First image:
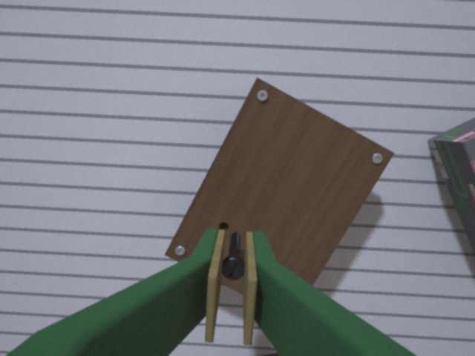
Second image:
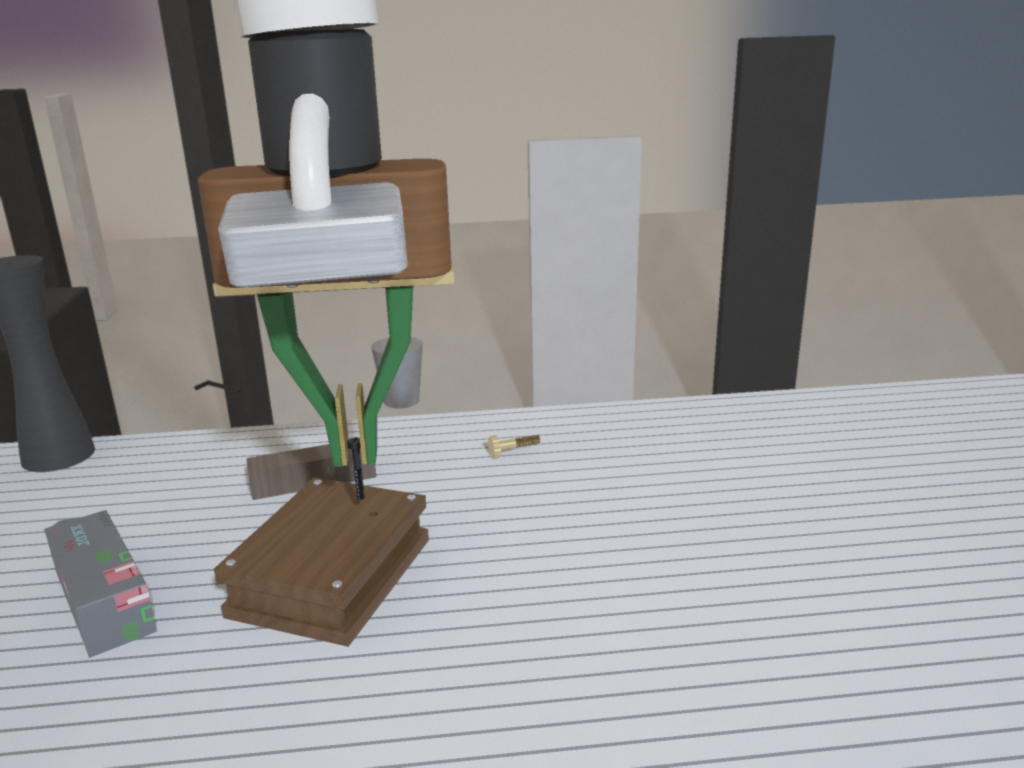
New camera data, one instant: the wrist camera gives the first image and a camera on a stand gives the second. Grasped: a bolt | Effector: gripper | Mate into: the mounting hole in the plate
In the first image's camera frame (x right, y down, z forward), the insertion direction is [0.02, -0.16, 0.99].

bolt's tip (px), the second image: (360, 498)

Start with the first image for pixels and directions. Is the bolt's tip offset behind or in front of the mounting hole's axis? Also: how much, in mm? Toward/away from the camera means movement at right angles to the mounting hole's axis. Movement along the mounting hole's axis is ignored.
0.5 mm behind
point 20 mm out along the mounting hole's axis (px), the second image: (369, 478)

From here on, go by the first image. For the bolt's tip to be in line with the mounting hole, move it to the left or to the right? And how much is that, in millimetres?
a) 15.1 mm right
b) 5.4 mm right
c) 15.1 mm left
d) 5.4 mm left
d
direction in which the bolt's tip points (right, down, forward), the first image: [0.02, -0.17, 0.99]

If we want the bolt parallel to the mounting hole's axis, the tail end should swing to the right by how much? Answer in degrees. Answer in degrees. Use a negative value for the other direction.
0
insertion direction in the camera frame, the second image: [0.03, 0.92, 0.39]
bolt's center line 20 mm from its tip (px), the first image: (234, 255)
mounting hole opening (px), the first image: (223, 226)
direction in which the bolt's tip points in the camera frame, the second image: [0.03, 0.92, 0.39]
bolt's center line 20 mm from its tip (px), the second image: (357, 462)
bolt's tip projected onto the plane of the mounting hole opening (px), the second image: (362, 513)
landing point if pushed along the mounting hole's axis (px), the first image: (235, 229)
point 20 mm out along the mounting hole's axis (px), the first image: (220, 242)
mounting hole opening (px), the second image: (373, 514)
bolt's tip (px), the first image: (235, 236)
